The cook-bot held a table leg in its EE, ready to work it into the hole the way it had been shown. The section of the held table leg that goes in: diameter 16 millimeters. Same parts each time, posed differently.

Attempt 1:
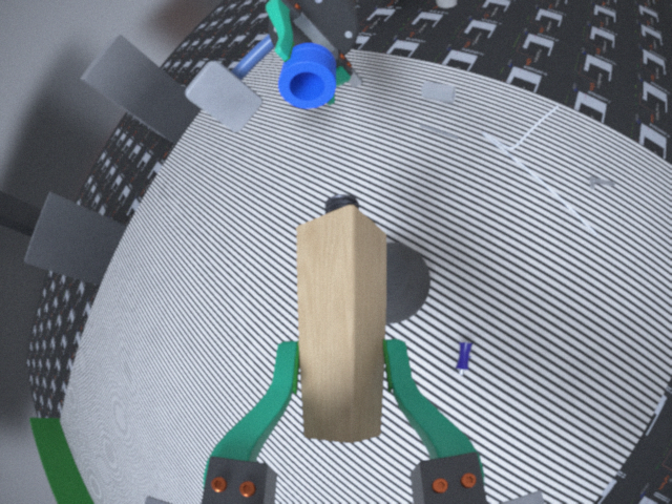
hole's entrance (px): (306, 86)
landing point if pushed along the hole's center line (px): (340, 129)
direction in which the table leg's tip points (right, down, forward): [0.00, -0.89, 0.45]

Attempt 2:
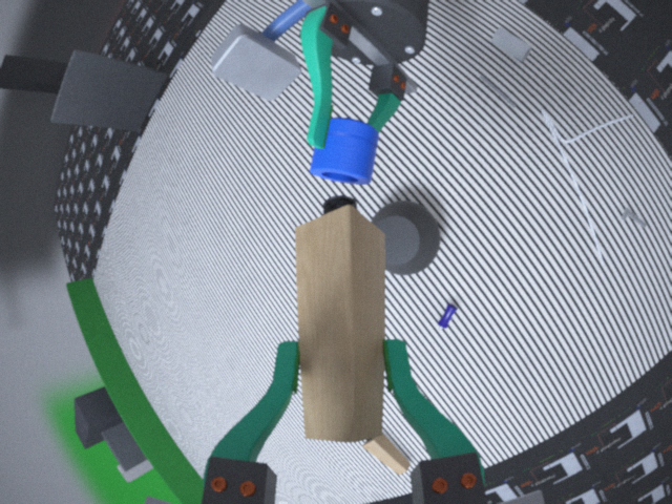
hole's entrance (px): (340, 177)
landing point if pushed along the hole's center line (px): (345, 178)
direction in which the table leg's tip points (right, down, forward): [-0.01, -0.89, 0.46]

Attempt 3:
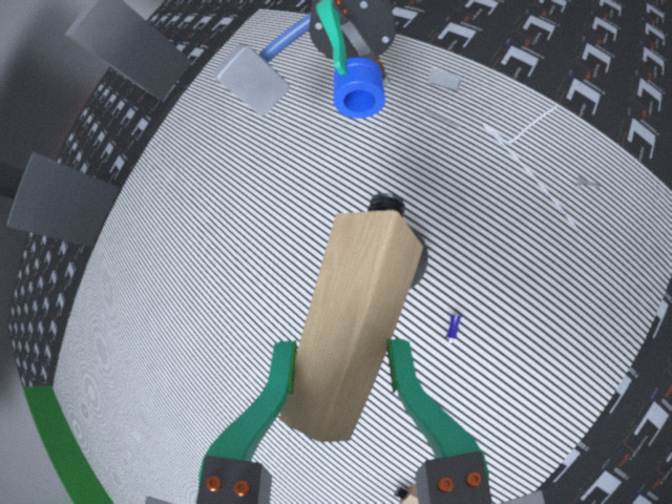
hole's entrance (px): (359, 101)
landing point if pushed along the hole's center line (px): (378, 100)
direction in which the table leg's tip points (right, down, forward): [0.31, -0.89, 0.34]

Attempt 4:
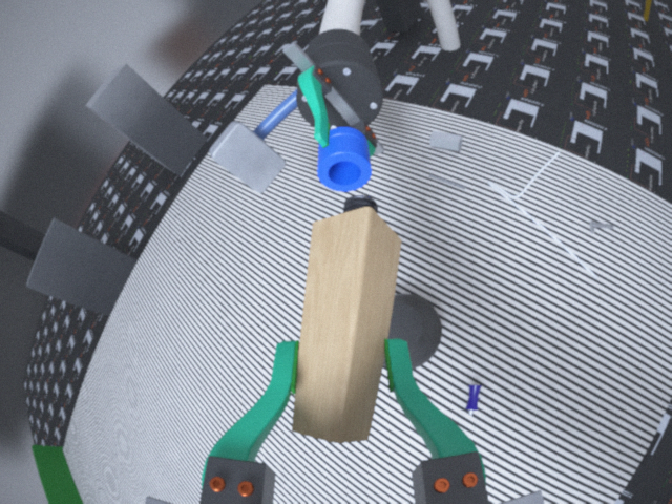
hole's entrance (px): (344, 173)
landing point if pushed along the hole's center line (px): (357, 164)
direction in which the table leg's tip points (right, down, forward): [0.14, -0.89, 0.44]

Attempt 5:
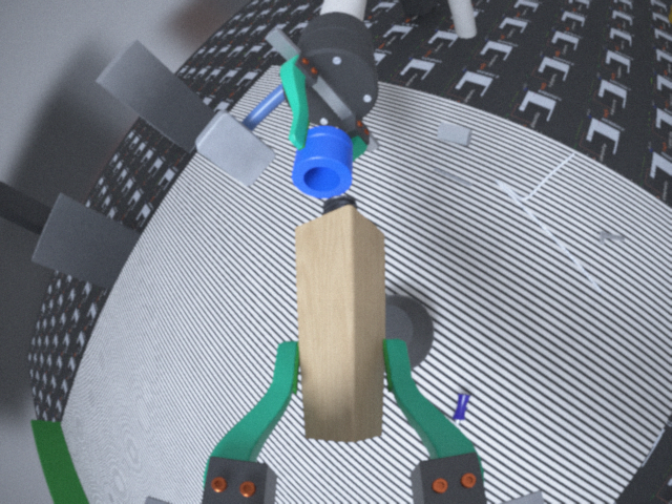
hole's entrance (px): (321, 179)
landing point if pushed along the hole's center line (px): (341, 185)
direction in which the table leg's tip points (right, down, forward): [-0.01, -0.89, 0.46]

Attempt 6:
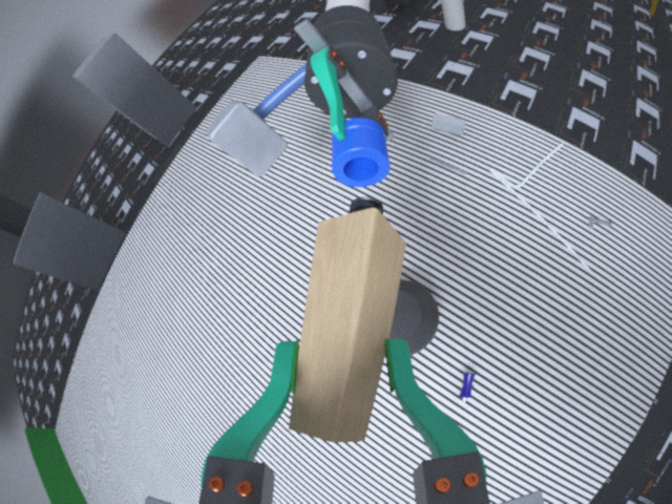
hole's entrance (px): (361, 169)
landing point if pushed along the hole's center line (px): (364, 171)
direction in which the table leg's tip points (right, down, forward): [0.18, -0.87, 0.45]

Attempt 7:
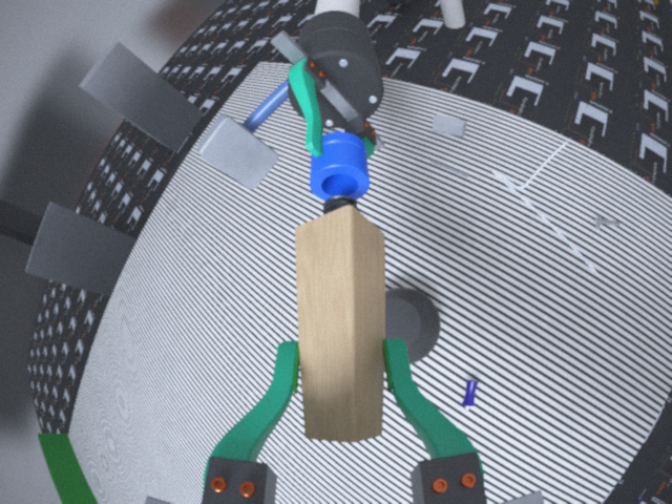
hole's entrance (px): (339, 186)
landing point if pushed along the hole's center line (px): (339, 186)
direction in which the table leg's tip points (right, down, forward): [-0.01, -0.89, 0.46]
